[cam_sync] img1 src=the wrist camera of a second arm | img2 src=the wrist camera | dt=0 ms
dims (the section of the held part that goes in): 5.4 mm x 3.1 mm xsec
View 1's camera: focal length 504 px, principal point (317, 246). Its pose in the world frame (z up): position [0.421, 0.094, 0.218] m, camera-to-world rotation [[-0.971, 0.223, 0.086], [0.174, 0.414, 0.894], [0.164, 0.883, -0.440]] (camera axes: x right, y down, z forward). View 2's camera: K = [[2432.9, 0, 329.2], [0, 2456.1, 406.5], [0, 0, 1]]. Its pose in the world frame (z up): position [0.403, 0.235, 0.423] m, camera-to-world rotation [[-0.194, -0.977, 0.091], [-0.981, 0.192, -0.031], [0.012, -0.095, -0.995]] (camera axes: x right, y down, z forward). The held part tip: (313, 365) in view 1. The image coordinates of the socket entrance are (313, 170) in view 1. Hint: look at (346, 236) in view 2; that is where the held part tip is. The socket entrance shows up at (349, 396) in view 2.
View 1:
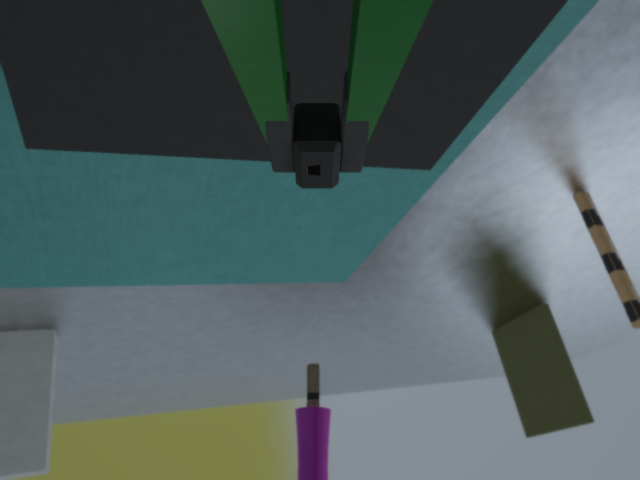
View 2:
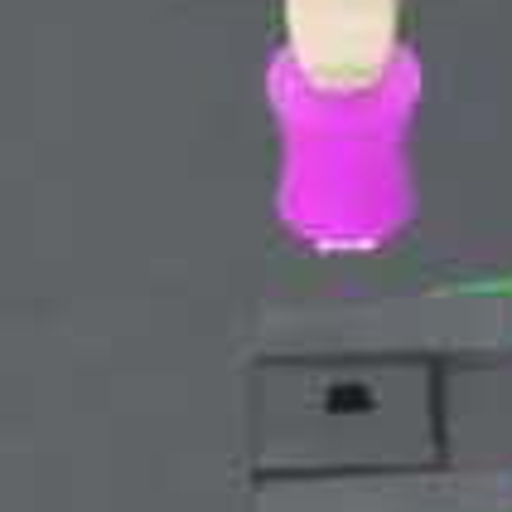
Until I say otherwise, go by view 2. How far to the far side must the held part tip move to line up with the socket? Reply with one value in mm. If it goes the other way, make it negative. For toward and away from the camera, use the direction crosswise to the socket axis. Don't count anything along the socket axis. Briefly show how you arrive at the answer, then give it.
View 2: leading end at (346, 236), socket at (349, 396)
View 1: leading end at (313, 365), socket at (313, 170)
Let g be the gap along the axis, d the offset away from view 2's camera, and s the offset to the right in view 2
s ≈ 0.0 mm
In view 2 it looks 15.5 mm out along the axis: 0.26 g + 0.97 d = 15.5
In view 1 it looks 49.6 mm out along the axis: 0.83 g - 0.56 s = 49.6
Solving: g = 59.8 mm, d = 0.0 mm
So: 0.0

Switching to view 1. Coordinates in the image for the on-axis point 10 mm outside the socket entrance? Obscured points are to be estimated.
(313, 198)

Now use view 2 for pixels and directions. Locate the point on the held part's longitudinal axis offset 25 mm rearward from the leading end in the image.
(345, 143)

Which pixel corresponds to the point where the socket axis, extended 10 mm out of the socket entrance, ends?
(349, 374)

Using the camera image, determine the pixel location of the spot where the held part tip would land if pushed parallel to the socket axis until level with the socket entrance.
(349, 396)

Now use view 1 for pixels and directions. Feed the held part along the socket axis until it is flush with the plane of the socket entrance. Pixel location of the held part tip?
(313, 170)

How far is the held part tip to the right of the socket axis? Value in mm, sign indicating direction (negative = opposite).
0.0
